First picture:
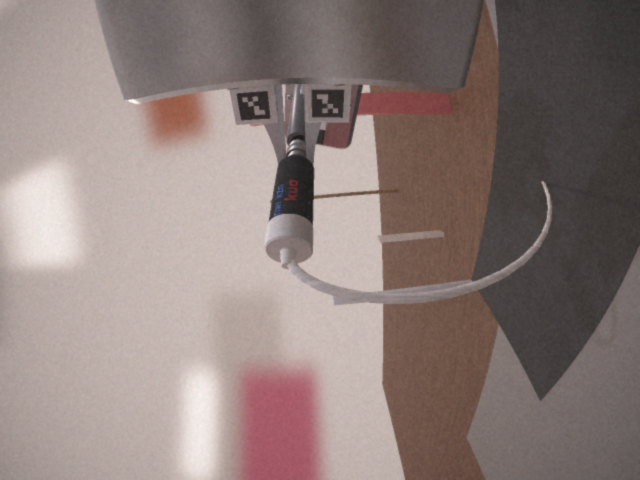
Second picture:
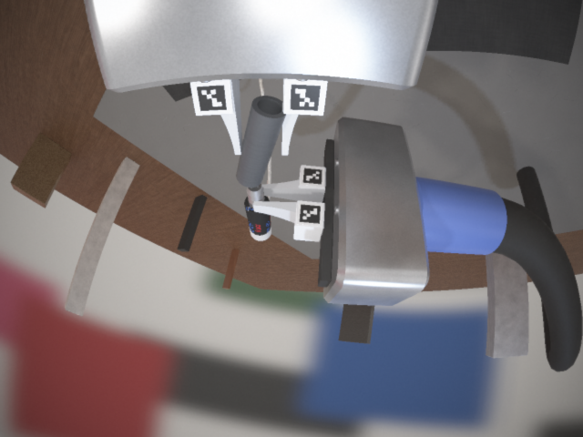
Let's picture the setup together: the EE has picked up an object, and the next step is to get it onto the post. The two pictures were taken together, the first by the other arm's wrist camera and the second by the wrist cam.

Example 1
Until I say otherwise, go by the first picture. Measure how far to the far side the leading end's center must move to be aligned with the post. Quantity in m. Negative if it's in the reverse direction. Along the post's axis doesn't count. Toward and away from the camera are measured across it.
-0.002
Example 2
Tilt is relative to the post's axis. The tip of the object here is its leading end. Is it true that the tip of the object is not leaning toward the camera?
Yes
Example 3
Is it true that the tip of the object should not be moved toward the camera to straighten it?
No
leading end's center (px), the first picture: (301,142)
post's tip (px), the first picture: (298,146)
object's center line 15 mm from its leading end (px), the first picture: (302,123)
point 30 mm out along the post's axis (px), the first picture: (301,118)
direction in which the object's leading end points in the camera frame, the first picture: [-0.04, 0.92, -0.38]
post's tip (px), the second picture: (254,185)
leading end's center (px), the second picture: (249,176)
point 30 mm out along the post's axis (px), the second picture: (250,153)
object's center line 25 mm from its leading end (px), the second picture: (257,148)
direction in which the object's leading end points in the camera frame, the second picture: [-0.29, 0.46, 0.84]
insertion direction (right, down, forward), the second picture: [-0.04, 0.47, 0.88]
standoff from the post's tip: 0.008 m
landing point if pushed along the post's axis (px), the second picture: (250,184)
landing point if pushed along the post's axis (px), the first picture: (300,150)
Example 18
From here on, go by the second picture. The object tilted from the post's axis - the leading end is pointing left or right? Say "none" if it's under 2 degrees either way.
left
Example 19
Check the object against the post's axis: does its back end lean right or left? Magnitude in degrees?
right, 14 degrees
